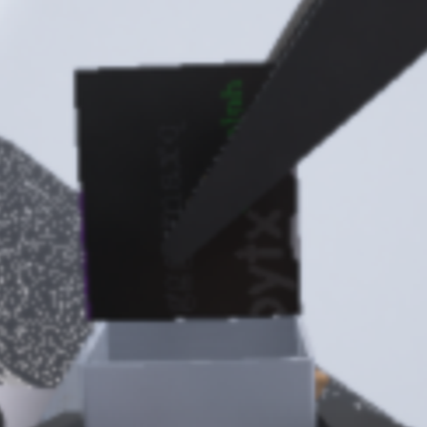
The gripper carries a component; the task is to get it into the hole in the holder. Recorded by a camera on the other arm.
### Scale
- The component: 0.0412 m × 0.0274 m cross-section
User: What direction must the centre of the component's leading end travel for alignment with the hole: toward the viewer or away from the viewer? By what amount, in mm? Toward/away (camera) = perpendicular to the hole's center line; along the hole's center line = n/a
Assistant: Can't tell exactly from this view: probably between 9 mm toward and 2 mm away. I'd look again from closer, or from another side.
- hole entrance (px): [198, 339]
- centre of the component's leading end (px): [196, 303]
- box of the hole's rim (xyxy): [84, 316, 307, 363]
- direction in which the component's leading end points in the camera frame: [0.04, 1.00, 0.04]
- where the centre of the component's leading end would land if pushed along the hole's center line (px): [198, 339]
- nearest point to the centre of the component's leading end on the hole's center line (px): [196, 303]
